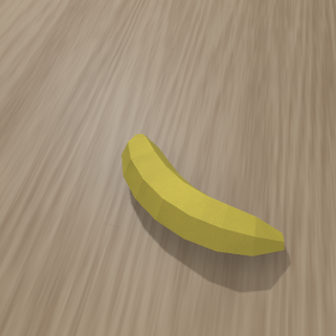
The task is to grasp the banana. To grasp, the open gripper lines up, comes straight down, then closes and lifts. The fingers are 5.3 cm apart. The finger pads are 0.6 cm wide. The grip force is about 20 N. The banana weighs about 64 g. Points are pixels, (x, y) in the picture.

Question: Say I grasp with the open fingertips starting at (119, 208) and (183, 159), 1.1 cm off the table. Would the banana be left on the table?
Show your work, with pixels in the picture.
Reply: Way in: clear.
The fingers overlap it by 1.7 cm from their tips.
Width at the pads: 3.2 cm
Once gripped, the pads press on it about 15° from head-on.
Weight: about 64 g
Center of mass: (182, 197), 2.3 cm horizontally from the middle of where it's gripped
The pads can hold that.
Answer: No
